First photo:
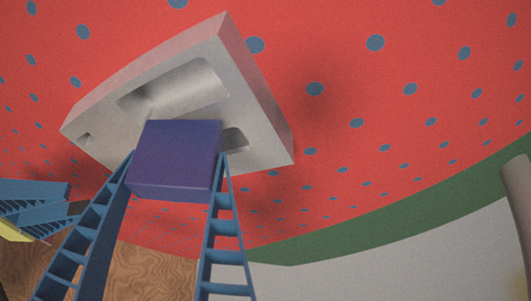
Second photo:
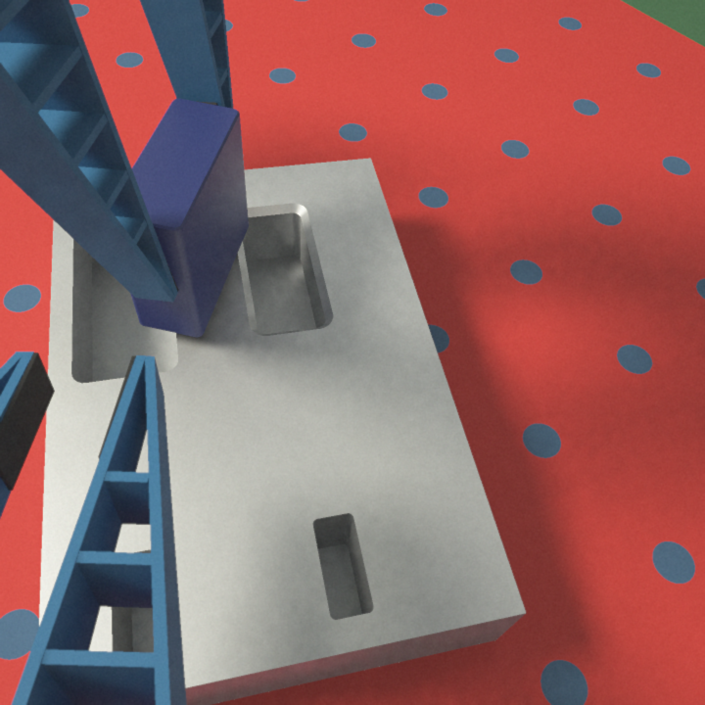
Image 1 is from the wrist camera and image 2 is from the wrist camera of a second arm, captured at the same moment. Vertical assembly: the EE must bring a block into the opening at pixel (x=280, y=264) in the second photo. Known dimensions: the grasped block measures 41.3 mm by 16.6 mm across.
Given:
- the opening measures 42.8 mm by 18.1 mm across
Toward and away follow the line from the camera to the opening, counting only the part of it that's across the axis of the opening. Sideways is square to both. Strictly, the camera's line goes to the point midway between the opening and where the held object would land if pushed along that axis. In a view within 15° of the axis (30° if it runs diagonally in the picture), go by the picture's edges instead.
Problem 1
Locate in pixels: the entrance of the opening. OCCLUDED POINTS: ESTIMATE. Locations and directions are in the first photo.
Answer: (211, 146)
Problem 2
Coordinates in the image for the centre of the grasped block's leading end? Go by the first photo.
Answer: (185, 129)
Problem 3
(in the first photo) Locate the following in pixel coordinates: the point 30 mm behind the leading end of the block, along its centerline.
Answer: (172, 179)
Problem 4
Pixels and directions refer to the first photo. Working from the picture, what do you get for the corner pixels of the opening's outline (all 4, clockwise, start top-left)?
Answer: (175, 146), (236, 128), (250, 147), (192, 161)
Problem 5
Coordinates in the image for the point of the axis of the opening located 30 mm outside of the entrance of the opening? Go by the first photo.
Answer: (204, 192)
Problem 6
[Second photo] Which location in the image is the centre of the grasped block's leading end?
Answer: (197, 271)
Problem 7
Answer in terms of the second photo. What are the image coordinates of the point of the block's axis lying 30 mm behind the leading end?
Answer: (181, 184)
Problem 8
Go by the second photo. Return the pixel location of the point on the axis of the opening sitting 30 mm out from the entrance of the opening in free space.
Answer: (277, 181)
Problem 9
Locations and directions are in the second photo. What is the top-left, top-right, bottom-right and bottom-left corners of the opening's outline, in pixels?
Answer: (238, 213), (299, 207), (327, 321), (258, 330)
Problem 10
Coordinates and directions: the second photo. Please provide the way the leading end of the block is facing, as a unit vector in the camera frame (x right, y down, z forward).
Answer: [-0.07, 0.57, 0.82]
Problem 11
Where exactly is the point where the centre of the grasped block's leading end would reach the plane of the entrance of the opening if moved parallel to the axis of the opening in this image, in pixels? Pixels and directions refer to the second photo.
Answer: (199, 280)
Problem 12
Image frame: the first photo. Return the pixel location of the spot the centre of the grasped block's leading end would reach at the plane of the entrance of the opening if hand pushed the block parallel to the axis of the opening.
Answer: (186, 124)
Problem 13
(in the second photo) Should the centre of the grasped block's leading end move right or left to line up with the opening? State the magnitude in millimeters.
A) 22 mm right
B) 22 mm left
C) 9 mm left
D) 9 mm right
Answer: A
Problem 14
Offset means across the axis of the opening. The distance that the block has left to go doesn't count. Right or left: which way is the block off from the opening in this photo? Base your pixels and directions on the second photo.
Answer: It's off to the left.
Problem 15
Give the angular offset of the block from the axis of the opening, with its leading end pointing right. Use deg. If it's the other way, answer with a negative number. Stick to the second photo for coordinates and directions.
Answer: 0
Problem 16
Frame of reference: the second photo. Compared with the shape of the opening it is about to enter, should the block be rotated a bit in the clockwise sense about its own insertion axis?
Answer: No
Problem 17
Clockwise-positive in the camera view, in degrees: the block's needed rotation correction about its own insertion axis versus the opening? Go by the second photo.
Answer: -24°
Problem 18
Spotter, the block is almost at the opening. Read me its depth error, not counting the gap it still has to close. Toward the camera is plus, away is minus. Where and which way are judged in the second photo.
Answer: +3 mm
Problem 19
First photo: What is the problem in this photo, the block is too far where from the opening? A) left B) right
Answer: A
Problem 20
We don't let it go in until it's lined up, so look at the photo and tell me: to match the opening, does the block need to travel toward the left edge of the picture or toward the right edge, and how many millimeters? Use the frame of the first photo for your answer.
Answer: Toward the right edge, 17 mm
